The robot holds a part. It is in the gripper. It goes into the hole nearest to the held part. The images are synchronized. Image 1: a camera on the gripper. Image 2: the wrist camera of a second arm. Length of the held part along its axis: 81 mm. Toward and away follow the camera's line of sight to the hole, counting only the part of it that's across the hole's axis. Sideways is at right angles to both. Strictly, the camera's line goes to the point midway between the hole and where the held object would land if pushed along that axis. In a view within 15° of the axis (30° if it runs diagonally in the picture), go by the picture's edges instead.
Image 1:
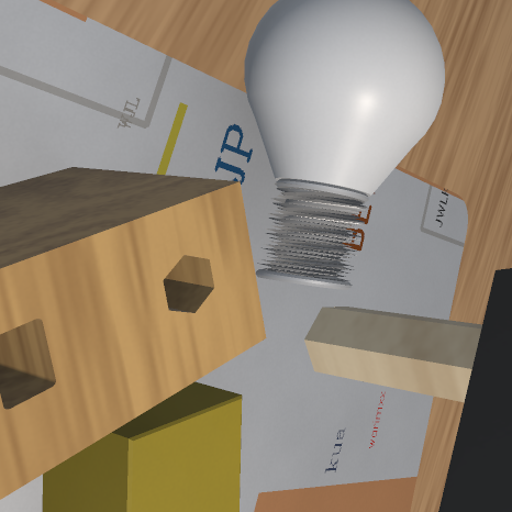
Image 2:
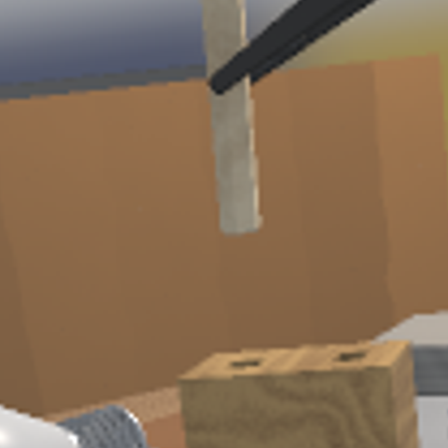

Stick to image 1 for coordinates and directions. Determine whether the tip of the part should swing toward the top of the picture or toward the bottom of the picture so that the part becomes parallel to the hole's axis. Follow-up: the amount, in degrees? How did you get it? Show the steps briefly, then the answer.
Tip at (329, 337)
20 mm back along its center line: (424, 353)
If it were straight, that would be at (432, 359)
The difference has a component of 4.2 px toward the top of the picture
At about 7.23 px/mm, that's 4.2 / 7.23 = 0.6 mm
Its tail end leans asin(0.6 / 20) = 2° that way, so its tip points toward the bottom of the picture
Answer: 2° up
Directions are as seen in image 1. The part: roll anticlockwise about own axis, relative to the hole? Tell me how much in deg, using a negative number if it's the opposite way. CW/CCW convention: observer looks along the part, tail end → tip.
6
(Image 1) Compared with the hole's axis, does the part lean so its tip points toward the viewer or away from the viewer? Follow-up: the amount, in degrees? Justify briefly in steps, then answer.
If it were straight, the part would be seen about 49° from end-on
It's seen about 43° from end-on
Its tail end leans 49 - 43 = 6° toward the viewer, so its tip points away from the viewer
Answer: 6° away
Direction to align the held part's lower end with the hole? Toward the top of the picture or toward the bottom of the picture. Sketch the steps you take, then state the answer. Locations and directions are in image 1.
Tip at (329, 337), hole at (189, 284)
Gap along the axis ≈ 35.7 mm
Pushed straight in, it lands at (181, 306)
Its miss has a component of 23.6 px toward the bottom of the picture
Scale that way ≈ 5.78 px/mm
Offset = 23.6 / 5.78 = 4.1 mm
Answer: Up
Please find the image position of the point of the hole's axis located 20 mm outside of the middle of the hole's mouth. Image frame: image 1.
(267, 298)
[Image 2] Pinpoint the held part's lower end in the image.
(240, 231)
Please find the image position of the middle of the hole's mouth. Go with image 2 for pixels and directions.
(245, 363)
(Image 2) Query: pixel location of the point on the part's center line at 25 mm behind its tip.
(233, 134)
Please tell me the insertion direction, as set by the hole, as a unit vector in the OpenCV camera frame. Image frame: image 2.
[0.13, 0.95, 0.27]
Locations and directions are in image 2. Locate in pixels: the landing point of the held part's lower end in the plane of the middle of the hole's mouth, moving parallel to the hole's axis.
(256, 360)
